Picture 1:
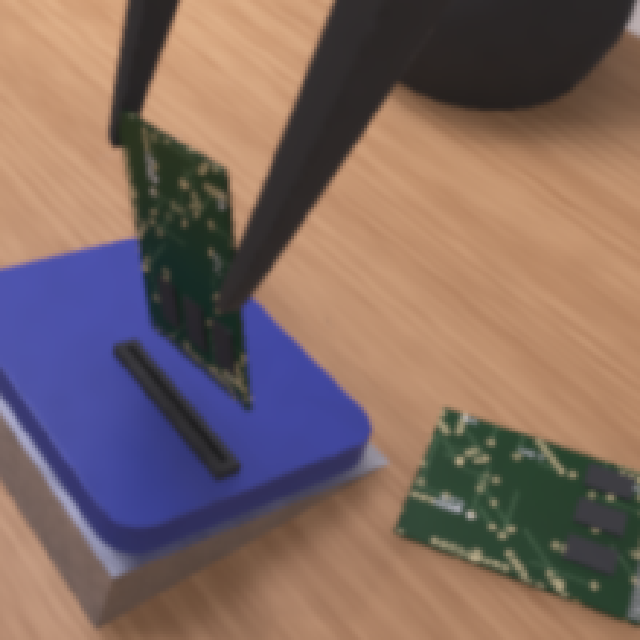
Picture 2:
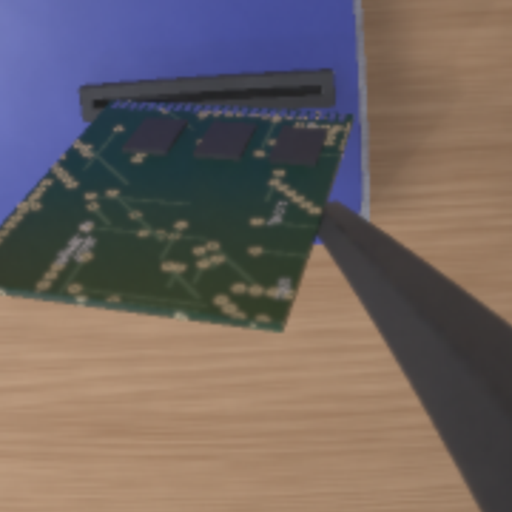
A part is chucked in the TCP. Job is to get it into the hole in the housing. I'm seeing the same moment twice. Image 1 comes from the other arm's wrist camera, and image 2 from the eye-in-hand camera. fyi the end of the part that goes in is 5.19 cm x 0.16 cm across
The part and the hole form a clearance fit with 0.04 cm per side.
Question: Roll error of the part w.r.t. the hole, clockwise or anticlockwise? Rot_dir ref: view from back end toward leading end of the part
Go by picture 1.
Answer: clockwise
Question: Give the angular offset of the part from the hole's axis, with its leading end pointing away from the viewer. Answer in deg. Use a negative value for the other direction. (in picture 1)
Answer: -3
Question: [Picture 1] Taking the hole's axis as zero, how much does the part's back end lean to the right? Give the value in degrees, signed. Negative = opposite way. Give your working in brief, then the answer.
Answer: Leading end at (198, 366)
50 mm back along its center line: (177, 208)
If it were straight, that would be at (234, 218)
The difference has a component of 58.0 px to the left
At about 3.97 px/mm, that's 58.0 / 3.97 = 14.6 mm
Its back end leans asin(14.6 / 50) = 17° that way, so its leading end points to the right
=> -17
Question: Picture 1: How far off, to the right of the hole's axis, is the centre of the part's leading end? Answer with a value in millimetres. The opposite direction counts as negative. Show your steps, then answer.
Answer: Leading end at (198, 366), hole at (175, 401)
Gap along the axis ≈ 18.5 mm
Pushed straight in, it lands at (187, 412)
Its miss has a component of 14.9 px to the right
Scale that way ≈ 3.41 px/mm
Offset = 14.9 / 3.41 = 4.4 mm
=> +4.4
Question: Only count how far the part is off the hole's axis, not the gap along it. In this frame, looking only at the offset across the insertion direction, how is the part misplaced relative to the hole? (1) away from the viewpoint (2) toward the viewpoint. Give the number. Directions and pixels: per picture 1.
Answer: 2
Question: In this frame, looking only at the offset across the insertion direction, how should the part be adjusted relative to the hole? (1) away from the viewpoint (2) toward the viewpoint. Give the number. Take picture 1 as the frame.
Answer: 1
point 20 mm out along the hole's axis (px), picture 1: (186, 350)
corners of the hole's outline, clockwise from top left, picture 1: (126, 347), (132, 345), (228, 460), (221, 462)
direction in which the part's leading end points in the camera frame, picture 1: [0.13, 0.81, 0.57]
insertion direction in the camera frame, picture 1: [-0.15, 0.74, 0.65]
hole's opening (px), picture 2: (206, 96)
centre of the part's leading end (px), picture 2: (228, 109)
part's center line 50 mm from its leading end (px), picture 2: (150, 234)
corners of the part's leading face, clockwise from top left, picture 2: (114, 100), (350, 113), (350, 120), (114, 107)
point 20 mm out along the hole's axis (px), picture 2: (201, 116)
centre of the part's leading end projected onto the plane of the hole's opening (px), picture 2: (230, 91)
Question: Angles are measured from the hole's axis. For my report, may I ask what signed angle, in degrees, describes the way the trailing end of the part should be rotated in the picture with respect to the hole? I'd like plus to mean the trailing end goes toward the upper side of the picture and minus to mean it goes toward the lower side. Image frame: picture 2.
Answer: +12°
